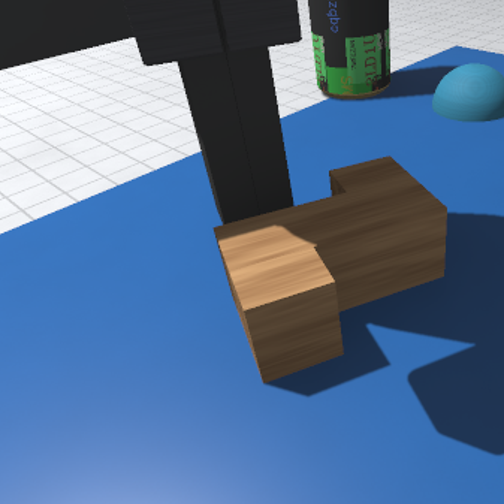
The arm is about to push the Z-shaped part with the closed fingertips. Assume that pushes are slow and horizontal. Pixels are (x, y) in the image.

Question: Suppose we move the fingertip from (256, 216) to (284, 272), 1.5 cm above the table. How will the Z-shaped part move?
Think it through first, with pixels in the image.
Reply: In the image, it goes mostly down.
The center of mass is at (335, 253).
The push's line passes left of the center of mass.
Pushing down, left of the center of mass, turns it counterclockwise.
Answer: It slides, and turns counterclockwise by about 25° (seen from above).
